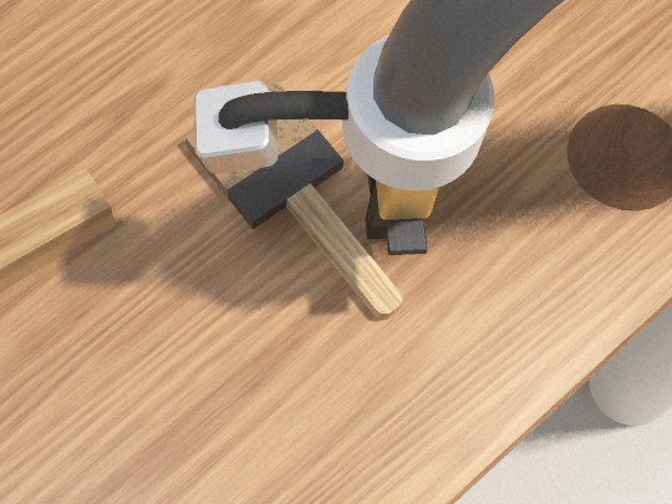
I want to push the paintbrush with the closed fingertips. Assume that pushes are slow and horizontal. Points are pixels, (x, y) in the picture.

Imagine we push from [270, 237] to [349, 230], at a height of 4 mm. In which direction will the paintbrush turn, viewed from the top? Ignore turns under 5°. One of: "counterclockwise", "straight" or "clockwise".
counterclockwise
